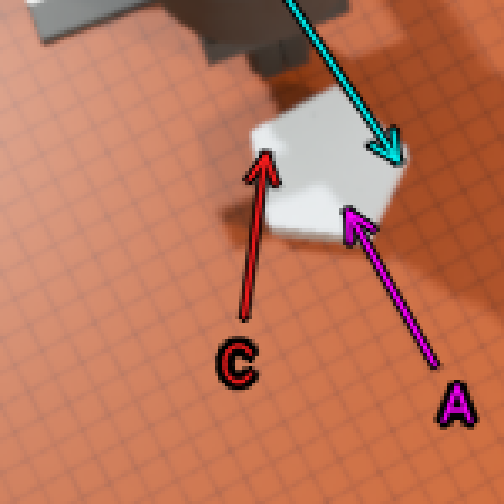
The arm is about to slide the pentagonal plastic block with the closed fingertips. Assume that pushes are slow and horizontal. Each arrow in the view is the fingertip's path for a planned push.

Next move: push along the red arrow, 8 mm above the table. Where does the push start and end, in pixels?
From (244, 317) to (265, 155)

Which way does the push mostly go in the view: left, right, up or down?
up

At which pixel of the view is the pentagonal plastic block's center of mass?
(327, 171)

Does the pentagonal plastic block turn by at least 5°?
Yes
